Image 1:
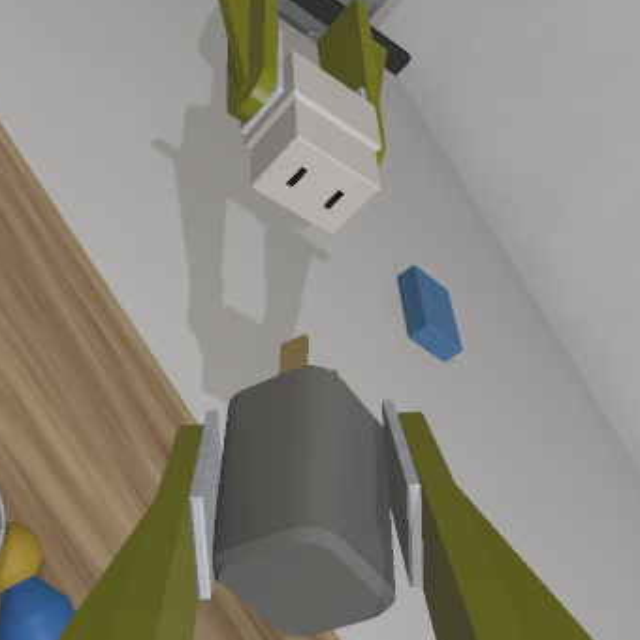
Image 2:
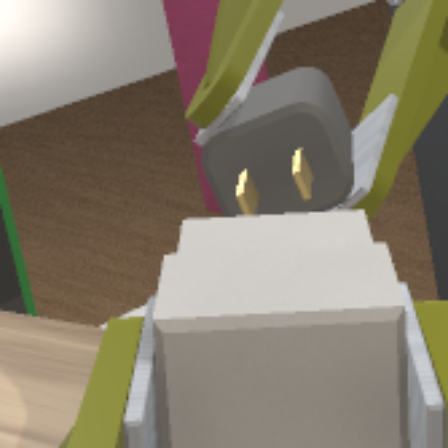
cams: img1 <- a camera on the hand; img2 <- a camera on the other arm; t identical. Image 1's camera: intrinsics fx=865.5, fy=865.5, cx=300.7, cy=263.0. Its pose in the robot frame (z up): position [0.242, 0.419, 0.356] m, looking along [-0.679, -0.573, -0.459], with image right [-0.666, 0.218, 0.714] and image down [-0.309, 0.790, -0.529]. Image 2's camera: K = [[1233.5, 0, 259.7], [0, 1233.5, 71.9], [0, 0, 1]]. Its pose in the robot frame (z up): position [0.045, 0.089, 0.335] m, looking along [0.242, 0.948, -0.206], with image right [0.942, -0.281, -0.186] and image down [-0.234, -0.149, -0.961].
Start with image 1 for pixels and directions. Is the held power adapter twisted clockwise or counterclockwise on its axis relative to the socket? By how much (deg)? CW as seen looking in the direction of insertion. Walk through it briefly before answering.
Across its tip, its midline runs from [297, 362] to [321, 352]
Matched to the socket, that would run from [301, 364] to [318, 349]
So it's rolled about 20° clockwise
=> Clockwise, 20 deg
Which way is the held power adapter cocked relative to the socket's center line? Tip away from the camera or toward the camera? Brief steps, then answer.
If it were straight, the held power adapter would be seen about 48° from end-on
It's seen about 46° from end-on
Its tail end leans 48 - 46 = 2° toward the camera, so its tip points away from the camera
=> Away
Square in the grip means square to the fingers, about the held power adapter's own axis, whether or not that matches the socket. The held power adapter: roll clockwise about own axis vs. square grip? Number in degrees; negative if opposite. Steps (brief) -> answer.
Across its tip, its midline runs from [297, 362] to [321, 352]
Square in the fingers, that would run from [295, 357] to [323, 357]
So it's rolled about 30° counterclockwise
=> -30
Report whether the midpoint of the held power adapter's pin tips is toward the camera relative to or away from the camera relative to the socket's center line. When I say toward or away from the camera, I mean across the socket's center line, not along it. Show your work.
Image 1: tip at [309, 357], socket at [315, 188]
Image 2: tip at [272, 197], socket at [276, 275]
Let g be the gap along the axis, d the offset away from image 1's camera, and s the offset to the right in image 1
s ≈ -3.8 mm
In image 1 it looks 37.4 mm out along the axis: 0.6 g + 0.8 d + 0.01 s = 37.4
In image 2 it looks 15.8 mm out along the axis: 0.37 g - 0.7 d + 0.61 s = 15.8
Solving: g = 56.8 mm, d = 4.2 mm
=> Away
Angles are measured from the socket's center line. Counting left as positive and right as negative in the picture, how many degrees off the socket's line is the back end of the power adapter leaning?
3°
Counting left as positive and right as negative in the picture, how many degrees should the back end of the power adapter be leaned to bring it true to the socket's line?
-3°
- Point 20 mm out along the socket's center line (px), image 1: [318, 236]
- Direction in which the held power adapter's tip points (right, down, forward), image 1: [0.03, -0.64, 0.77]
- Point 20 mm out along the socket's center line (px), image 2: [274, 232]
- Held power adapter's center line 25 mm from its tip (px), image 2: [278, 162]
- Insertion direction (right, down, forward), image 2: [0.01, 0.22, -0.98]
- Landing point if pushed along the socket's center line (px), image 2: [279, 308]
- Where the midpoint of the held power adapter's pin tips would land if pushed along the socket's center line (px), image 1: [302, 202]
